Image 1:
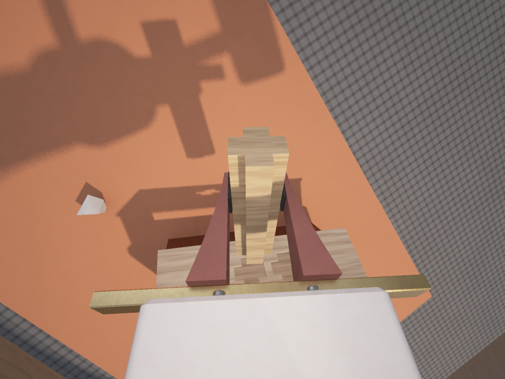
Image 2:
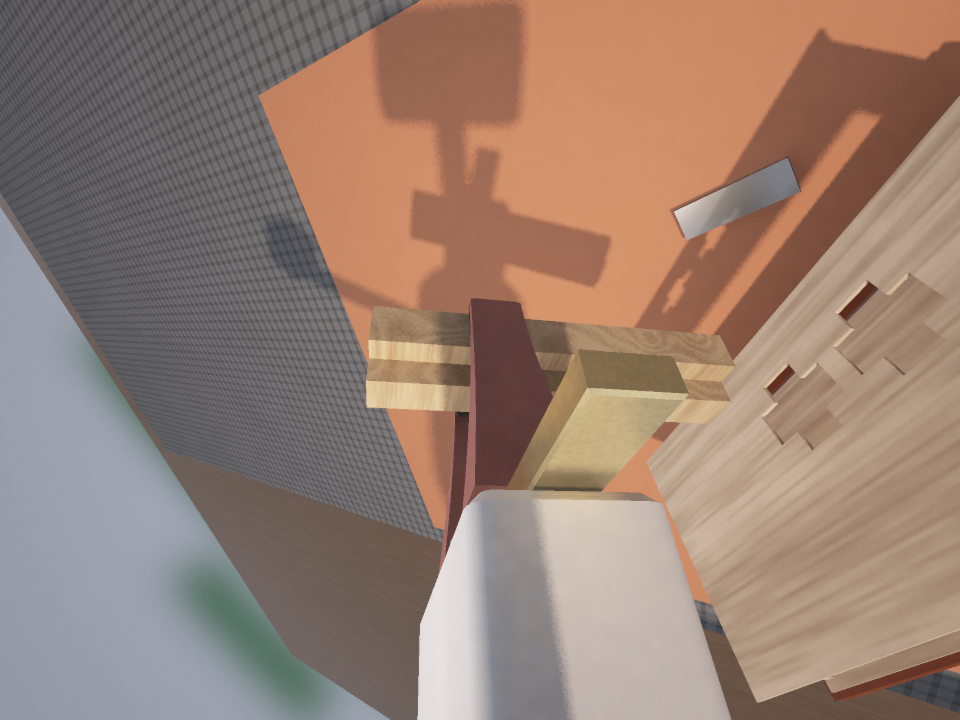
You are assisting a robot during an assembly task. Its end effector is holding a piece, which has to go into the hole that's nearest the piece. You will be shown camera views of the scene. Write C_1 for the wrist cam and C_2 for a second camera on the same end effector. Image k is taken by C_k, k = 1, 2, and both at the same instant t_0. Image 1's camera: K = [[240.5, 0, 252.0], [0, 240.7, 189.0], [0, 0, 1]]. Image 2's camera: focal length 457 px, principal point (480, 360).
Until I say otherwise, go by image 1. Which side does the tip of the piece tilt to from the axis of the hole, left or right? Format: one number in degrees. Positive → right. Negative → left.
+6.4

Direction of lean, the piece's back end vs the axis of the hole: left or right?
Left

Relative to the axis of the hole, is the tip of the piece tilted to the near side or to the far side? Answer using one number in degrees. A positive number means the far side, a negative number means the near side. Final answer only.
-0.3

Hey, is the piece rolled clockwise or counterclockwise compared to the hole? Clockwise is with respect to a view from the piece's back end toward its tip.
Clockwise

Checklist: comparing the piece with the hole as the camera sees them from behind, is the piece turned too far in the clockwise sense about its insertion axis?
Yes

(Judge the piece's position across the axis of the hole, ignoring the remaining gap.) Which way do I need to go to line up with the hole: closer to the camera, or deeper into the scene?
Closer to the camera.
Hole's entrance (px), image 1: (249, 271)
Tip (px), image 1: (253, 247)
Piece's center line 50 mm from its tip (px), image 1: (255, 210)
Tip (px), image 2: (703, 377)
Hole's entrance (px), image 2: (798, 404)
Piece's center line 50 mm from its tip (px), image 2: (548, 367)
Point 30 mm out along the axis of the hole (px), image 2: (722, 397)
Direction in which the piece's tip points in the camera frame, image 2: [0.98, 0.07, 0.17]
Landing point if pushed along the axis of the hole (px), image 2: (785, 386)
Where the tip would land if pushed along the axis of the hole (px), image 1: (249, 263)
